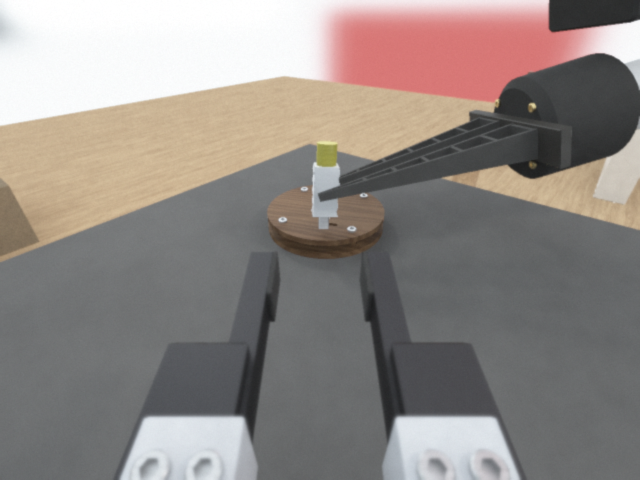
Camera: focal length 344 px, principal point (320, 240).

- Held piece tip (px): (323, 228)
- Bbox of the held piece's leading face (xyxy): [318, 227, 328, 229]
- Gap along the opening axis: 2.8 mm
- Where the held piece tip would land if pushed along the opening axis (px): (323, 231)
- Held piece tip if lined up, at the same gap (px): (332, 220)
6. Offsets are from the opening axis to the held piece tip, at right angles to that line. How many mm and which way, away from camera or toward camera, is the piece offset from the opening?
9.9 mm toward the camera.
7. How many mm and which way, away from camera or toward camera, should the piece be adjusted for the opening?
9.9 mm away from the camera.
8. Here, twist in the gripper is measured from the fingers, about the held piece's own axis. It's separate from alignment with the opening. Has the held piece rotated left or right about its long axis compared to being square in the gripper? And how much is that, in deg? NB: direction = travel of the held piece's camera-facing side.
Hard to tell from this view: somewhere between 24° left and 20° right. I'd look again from closer, or from another side.
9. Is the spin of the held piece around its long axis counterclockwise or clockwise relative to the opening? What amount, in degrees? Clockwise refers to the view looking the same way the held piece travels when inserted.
Unclear from this view: probably between 1° counterclockwise and 45° counterclockwise. A closer look or another angle would help.
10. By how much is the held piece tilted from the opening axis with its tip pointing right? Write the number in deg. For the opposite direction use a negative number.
-2
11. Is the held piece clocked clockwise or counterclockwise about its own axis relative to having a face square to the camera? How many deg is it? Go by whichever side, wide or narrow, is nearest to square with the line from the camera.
Can't tell exactly from this view: somewhere between 6° clockwise and 39° counterclockwise. A closer look or another angle would help.
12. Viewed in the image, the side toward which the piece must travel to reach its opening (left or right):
Right
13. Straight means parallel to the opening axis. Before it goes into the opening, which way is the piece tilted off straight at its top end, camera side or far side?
Far side
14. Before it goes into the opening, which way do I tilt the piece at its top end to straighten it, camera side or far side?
Camera side
